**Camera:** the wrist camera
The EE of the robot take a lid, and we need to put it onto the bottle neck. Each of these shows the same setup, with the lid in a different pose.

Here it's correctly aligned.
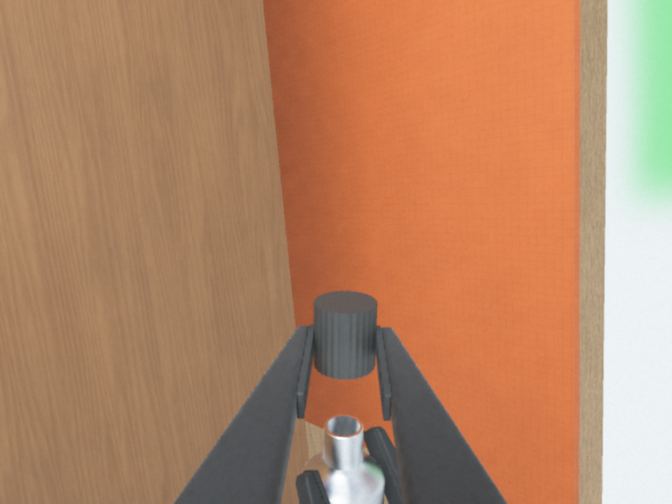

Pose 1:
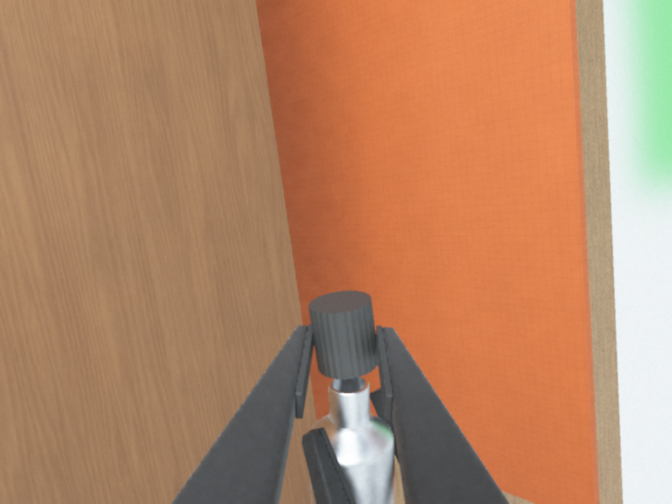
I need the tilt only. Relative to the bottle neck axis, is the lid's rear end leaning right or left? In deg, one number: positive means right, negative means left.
-5
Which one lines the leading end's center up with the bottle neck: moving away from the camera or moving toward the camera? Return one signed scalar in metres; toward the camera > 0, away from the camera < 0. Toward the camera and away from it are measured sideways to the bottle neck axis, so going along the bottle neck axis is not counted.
0.0001
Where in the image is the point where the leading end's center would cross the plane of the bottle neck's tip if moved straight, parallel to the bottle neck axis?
(349, 383)

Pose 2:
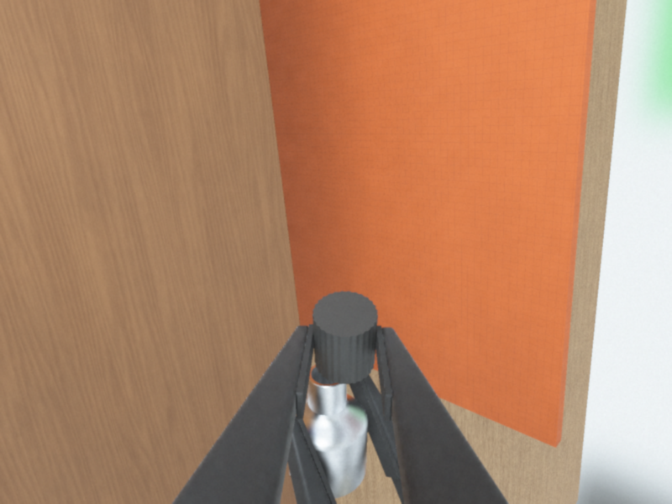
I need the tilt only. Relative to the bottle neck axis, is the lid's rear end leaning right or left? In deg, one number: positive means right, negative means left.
0
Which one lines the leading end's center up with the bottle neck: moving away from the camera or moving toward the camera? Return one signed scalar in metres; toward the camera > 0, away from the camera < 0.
-0.0019
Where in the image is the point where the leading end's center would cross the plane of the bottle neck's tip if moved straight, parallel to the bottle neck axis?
(344, 377)
